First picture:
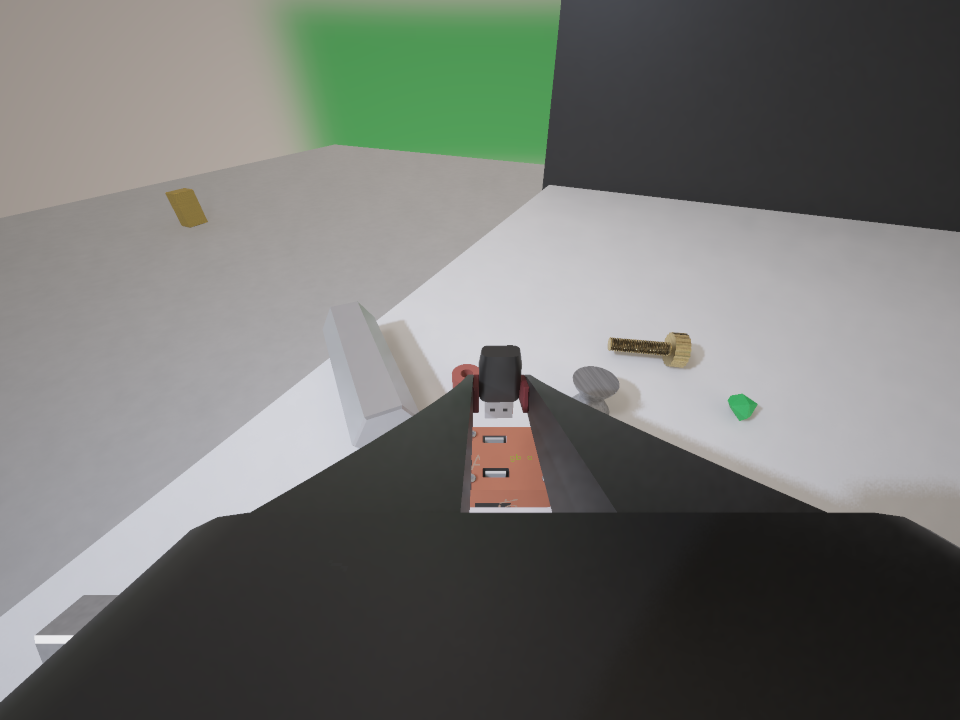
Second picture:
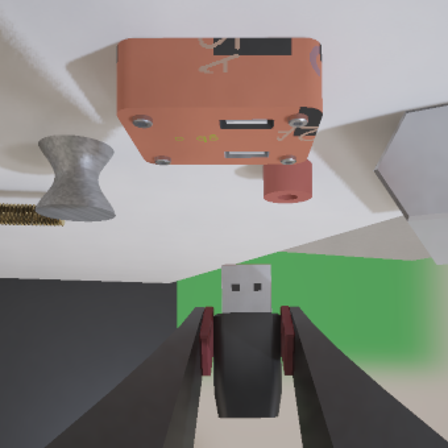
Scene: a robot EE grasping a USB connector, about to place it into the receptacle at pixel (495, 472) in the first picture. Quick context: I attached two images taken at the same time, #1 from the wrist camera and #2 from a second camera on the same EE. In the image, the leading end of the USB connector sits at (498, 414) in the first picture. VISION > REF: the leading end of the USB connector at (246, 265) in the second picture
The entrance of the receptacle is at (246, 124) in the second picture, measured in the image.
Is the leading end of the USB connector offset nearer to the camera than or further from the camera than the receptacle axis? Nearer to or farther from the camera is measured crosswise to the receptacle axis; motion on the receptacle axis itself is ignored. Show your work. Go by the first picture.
The first picture: leading end at (498, 414), receptacle at (495, 472)
The second picture: leading end at (246, 265), receptacle at (246, 124)
Let g be the gap along the axis, d the offset away from the first picture's camera, and s the offset to the right in the first picture
s ≈ -0.2 mm
In the first picture it looks 24.2 mm out along the axis: 0.55 g + 0.83 d = 24.2
In the second picture it looks 32.7 mm out along the axis: 0.92 g + 0.39 d - 0.03 s = 32.7
Solving: g = 32.2 mm, d = 7.8 mm
Answer: Further

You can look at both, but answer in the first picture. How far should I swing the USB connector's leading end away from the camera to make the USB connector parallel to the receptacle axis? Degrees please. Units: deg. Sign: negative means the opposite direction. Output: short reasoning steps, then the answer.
If it were straight, the USB connector would be seen about 42° from end-on
It's seen about 39° from end-on
Its tail end leans 42 - 39 = 3° nearer to the camera, so its leading end points further from the camera
Answer: -3

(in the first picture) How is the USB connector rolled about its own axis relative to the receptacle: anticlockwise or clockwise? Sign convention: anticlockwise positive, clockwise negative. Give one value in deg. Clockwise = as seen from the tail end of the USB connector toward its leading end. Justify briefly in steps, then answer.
Across its leading end, its midline runs from (484, 414) to (512, 414)
Matched to the receptacle, that would run from (484, 414) to (512, 414)
So it's rolled about 0°
Answer: 0
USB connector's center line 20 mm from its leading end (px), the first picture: (499, 382)
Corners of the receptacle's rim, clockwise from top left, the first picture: (482, 467), (509, 467), (509, 477), (482, 477)
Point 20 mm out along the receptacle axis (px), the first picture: (497, 446)
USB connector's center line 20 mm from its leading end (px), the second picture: (247, 347)
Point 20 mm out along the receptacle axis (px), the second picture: (247, 208)
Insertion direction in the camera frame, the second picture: [-0.01, -1.00, 0.05]
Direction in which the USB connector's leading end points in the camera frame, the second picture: [-0.02, -0.99, 0.10]
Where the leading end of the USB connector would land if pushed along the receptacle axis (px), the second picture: (245, 137)
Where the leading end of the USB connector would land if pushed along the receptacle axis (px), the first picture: (496, 459)

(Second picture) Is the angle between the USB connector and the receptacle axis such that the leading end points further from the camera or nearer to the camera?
Further

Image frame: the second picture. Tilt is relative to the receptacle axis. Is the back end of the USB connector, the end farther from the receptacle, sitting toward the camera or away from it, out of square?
Toward the camera
